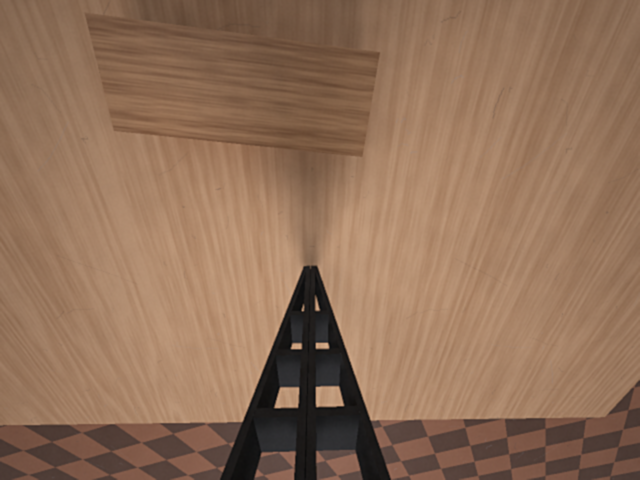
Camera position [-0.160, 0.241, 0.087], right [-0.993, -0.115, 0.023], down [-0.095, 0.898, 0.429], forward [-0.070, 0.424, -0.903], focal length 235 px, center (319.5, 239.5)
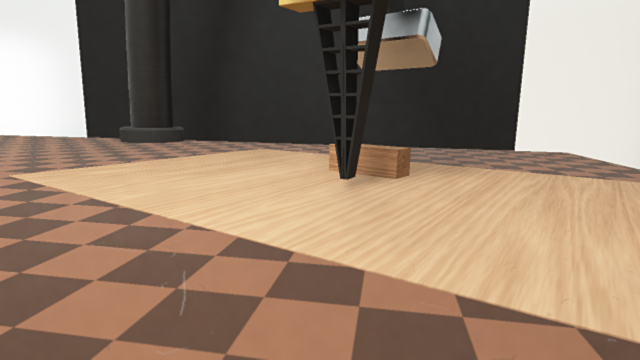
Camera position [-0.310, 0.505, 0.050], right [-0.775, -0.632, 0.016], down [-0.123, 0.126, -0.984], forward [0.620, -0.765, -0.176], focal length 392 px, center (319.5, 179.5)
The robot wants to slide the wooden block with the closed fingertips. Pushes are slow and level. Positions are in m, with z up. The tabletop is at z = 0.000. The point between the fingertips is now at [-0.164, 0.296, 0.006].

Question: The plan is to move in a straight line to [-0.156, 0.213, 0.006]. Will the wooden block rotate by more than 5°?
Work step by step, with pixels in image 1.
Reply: The push goes from [310, 276] to [309, 8].
In image 1, it goes mostly up.
The center of mass is at [251, 98]. Projected to the push's height, it's at [255, 100].
The push's line passes right of the center of mass.
Pushing up, right of the center of mass, turns it counterclockwise.
Answer: Yes.

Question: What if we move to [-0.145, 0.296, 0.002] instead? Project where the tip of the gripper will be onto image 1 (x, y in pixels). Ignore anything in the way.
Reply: [266, 267]
